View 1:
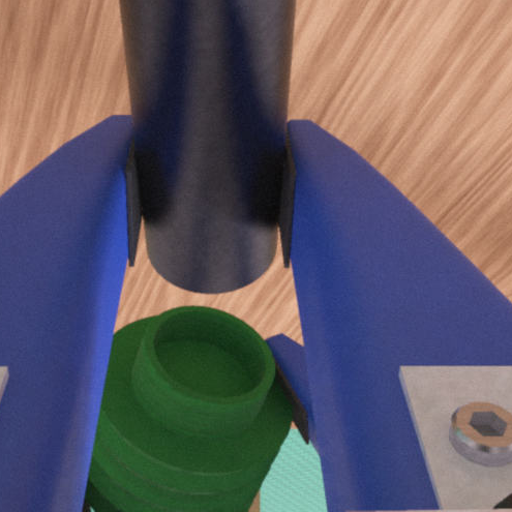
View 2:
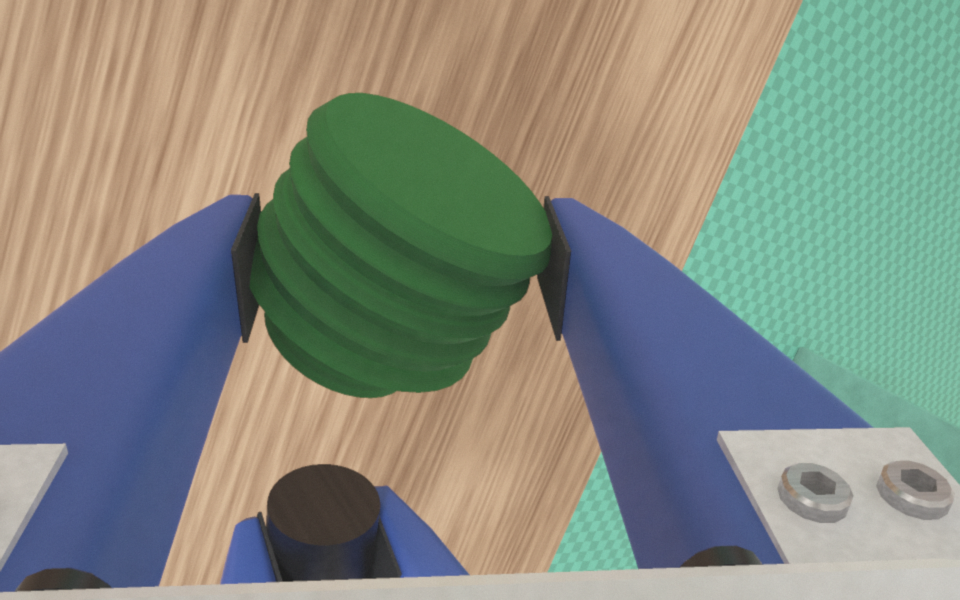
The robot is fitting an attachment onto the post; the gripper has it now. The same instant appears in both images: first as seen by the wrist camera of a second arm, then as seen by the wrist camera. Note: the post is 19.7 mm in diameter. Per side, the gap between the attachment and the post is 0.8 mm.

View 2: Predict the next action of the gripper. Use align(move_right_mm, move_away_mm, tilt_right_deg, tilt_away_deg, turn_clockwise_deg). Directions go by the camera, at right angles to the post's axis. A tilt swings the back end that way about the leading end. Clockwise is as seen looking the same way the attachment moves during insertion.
align(0.1, -1.6, -21, 5, 0)
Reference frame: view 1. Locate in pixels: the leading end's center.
(211, 351)
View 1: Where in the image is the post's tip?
(212, 240)
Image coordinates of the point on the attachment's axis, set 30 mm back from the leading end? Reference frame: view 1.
(168, 456)
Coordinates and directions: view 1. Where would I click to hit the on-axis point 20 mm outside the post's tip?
(213, 316)
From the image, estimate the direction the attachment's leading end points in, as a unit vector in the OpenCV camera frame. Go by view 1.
[0.33, -0.79, -0.51]
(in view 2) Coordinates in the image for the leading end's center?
(339, 339)
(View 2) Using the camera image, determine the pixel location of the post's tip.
(324, 502)
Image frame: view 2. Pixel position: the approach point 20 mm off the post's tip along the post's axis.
(333, 412)
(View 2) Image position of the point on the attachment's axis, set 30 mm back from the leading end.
(432, 189)
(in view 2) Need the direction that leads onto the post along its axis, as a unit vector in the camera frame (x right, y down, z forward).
[-0.17, 0.86, 0.49]
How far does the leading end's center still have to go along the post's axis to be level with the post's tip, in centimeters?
3.3 cm
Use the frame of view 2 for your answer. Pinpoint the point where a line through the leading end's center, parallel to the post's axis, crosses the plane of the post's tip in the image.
(324, 495)
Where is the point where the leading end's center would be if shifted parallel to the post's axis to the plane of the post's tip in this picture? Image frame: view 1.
(208, 233)
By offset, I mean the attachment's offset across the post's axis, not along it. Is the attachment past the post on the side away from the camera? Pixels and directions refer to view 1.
Yes
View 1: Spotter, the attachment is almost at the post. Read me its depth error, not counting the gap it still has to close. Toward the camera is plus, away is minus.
-2 mm
